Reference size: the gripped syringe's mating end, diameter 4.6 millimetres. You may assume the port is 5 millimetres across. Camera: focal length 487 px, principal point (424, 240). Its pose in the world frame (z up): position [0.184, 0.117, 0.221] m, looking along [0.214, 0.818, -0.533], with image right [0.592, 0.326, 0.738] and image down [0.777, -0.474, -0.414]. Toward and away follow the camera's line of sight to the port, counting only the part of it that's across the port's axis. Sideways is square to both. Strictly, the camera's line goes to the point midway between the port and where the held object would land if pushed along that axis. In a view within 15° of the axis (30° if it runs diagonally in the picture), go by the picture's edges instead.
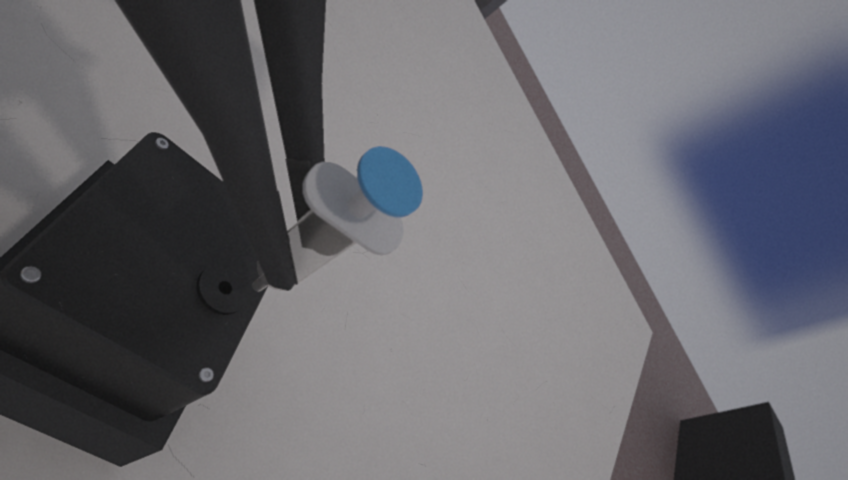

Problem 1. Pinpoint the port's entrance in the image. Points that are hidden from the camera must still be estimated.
(225, 287)
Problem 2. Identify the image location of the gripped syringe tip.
(257, 286)
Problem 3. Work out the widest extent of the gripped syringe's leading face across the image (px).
11
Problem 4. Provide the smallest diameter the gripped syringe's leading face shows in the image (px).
10
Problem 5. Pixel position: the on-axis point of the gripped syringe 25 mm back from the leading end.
(289, 260)
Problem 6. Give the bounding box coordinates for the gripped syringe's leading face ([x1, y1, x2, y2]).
[252, 280, 263, 291]
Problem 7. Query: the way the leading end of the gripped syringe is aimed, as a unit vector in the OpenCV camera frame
[-0.62, 0.37, 0.69]
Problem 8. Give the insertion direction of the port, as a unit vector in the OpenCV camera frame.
[-0.74, 0.41, 0.53]
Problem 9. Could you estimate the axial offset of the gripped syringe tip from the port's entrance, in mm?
10.5
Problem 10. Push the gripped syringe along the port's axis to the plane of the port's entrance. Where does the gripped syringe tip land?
(240, 297)
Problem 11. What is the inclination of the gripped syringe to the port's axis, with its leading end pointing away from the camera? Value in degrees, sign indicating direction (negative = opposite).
11.3
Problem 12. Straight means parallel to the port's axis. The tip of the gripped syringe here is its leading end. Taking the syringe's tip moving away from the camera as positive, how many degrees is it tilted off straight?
11.3°
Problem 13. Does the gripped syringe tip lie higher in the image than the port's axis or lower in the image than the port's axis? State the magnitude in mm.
5.6 mm lower
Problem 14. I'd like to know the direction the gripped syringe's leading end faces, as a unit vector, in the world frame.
[0.07, 0.19, -0.98]
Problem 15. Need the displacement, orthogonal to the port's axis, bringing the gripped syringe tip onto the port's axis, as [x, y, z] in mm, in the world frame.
[-5.8, -2.0, 0.0]
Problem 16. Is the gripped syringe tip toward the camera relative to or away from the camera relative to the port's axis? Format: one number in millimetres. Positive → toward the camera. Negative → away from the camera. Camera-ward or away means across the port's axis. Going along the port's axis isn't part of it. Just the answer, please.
-2.6
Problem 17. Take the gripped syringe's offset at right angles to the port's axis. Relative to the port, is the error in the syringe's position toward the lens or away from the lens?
Away from the lens
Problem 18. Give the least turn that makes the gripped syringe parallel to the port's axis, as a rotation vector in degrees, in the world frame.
[-11, 4, 0]
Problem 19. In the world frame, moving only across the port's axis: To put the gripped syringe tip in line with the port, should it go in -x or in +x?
-x
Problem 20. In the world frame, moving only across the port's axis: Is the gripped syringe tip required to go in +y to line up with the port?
No
